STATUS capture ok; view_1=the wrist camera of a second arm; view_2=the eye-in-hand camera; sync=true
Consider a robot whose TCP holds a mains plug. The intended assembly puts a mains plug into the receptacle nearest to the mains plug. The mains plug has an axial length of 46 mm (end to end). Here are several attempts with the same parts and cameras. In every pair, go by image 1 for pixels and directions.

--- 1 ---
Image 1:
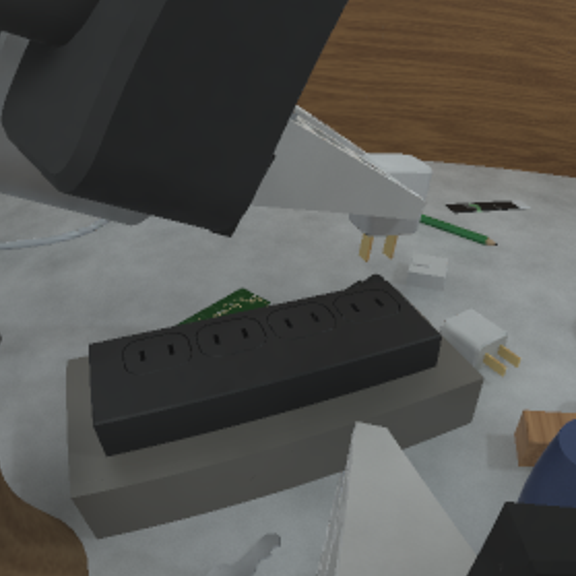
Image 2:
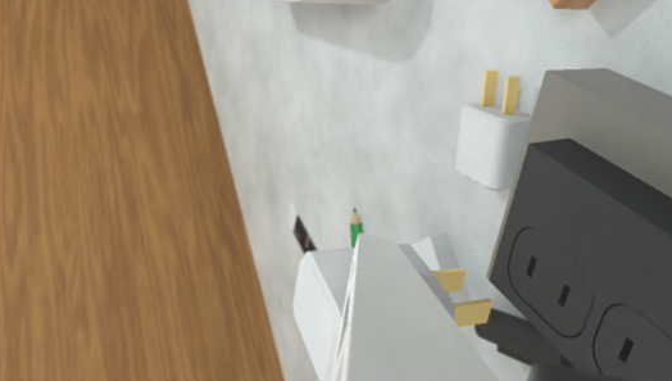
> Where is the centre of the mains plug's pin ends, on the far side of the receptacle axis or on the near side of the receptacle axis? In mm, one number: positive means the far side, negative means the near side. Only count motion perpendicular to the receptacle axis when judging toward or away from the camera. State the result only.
-1
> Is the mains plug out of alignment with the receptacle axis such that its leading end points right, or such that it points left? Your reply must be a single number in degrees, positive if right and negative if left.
-7
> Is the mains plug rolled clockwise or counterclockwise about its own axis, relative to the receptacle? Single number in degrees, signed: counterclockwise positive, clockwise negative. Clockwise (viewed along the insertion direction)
+3

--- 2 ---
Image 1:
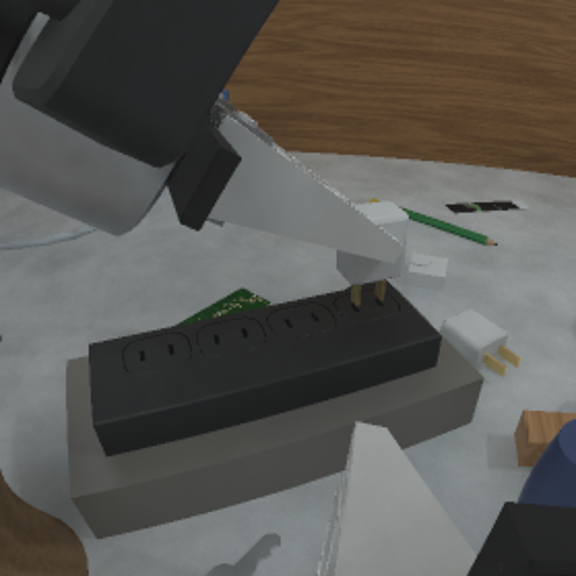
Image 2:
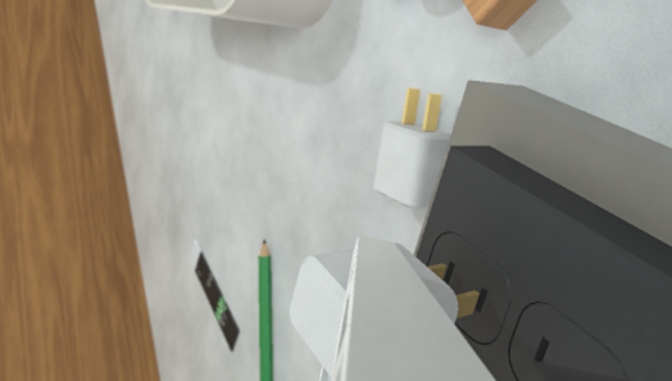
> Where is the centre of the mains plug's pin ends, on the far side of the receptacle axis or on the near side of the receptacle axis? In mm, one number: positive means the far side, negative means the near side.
0
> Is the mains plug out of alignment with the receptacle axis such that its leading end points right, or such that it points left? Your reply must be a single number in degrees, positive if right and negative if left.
0
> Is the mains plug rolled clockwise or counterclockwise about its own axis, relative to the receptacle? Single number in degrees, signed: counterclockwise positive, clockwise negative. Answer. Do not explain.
0
